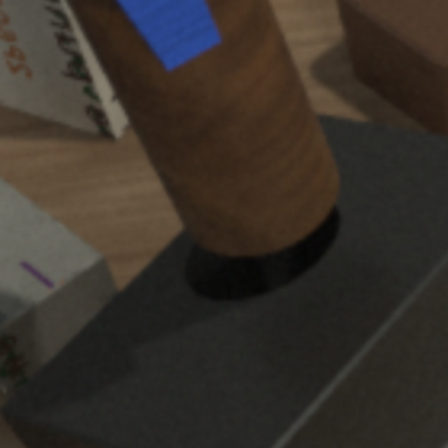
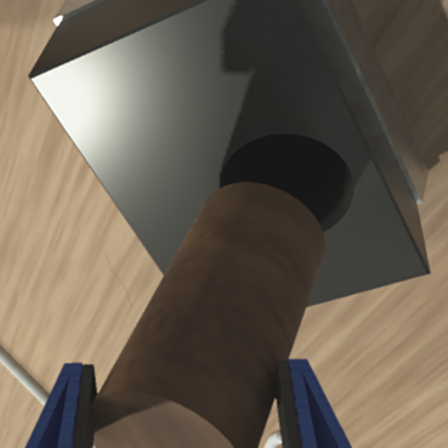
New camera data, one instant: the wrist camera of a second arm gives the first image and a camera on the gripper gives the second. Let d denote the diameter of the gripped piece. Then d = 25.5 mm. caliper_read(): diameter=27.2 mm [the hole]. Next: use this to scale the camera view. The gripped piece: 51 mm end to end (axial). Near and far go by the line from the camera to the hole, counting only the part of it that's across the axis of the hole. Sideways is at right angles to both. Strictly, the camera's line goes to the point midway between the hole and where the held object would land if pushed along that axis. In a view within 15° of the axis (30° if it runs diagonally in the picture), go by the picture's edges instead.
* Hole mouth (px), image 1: (262, 244)
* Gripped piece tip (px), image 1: (259, 193)
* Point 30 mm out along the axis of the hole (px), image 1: (179, 96)
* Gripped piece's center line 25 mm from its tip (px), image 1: (208, 81)
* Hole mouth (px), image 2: (285, 189)
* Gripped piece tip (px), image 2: (260, 235)
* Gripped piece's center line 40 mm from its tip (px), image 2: (190, 393)
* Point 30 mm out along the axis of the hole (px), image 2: (283, 292)
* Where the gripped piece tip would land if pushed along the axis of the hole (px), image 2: (263, 200)
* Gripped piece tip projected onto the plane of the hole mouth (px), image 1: (289, 246)
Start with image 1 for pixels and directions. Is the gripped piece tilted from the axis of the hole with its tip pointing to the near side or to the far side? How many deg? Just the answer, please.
Far side, 14°
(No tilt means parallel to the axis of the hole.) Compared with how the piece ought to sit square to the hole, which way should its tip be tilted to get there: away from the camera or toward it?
Toward it
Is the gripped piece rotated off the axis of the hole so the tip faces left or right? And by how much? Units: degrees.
Left, 3°
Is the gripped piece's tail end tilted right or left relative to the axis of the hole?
Right
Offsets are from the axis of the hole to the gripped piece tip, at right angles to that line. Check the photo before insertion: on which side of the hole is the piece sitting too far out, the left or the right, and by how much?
The right, 3.6 mm
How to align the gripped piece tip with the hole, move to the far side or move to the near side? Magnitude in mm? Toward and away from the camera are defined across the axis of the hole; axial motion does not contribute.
Far side, 4.2 mm
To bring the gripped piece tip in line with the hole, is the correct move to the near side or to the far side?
Far side
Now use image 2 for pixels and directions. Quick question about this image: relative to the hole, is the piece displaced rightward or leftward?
It's displaced leftward.
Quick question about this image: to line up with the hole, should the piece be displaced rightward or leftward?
It should be displaced rightward.
